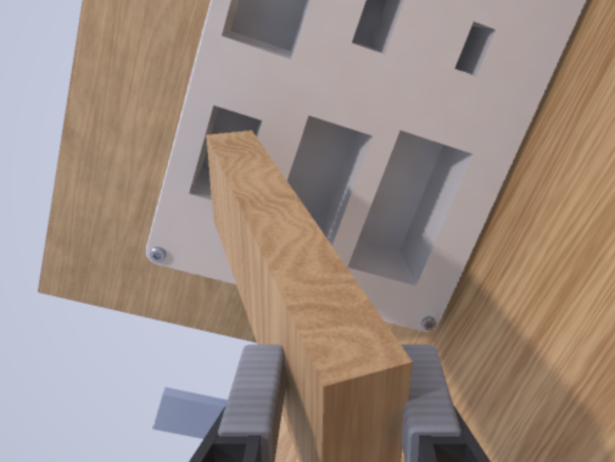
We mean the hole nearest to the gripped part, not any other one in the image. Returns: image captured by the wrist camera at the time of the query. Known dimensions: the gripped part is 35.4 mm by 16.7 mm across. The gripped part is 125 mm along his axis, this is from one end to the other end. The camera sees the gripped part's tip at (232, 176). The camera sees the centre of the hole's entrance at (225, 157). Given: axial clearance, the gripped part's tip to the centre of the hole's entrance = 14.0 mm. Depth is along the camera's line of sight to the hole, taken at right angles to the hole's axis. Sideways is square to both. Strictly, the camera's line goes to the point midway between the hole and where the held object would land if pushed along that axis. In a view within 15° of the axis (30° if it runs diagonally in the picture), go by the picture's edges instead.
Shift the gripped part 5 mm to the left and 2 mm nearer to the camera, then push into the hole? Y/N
No. Tilt the gripped part's rear end 17° to the left, pivoting on its leading end. Twist it 19° clockwise, as seen from its rear end. Then make that move, and push it straight in.

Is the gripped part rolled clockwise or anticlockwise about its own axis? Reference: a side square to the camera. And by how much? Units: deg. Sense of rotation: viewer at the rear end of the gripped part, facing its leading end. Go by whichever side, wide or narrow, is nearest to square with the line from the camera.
20° clockwise

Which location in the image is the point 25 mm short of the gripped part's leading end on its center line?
(246, 205)

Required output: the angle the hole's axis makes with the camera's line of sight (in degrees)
17

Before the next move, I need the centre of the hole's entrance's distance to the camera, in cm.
22.1 cm

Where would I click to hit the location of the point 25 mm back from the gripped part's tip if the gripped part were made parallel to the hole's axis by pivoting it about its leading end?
(225, 199)

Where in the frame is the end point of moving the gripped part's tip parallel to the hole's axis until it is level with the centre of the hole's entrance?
(235, 165)

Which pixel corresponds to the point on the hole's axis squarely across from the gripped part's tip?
(221, 168)
